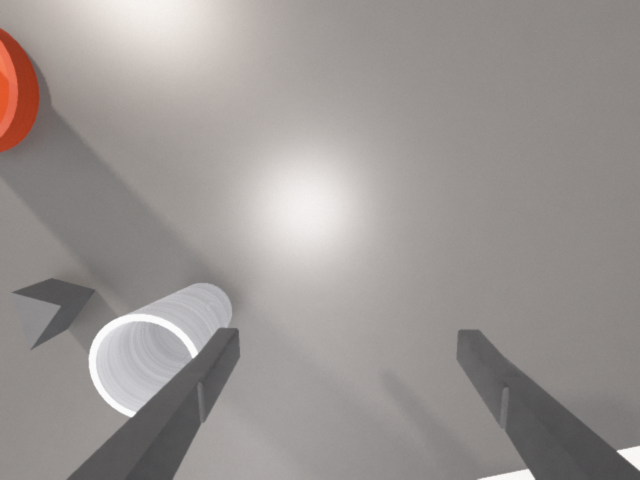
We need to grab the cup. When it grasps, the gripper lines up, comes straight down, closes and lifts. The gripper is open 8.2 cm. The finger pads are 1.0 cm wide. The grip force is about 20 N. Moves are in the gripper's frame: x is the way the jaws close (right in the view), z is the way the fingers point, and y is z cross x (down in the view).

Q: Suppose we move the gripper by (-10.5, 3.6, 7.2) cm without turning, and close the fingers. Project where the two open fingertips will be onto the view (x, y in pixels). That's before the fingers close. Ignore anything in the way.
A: (105, 342) and (237, 343)

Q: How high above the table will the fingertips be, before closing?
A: 5.4 cm

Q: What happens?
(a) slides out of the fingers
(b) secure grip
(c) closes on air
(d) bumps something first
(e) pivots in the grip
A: b

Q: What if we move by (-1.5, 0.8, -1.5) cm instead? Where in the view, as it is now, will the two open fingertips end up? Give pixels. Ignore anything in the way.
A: (187, 384) and (426, 388)

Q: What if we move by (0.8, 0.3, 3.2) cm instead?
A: (275, 317) and (450, 318)
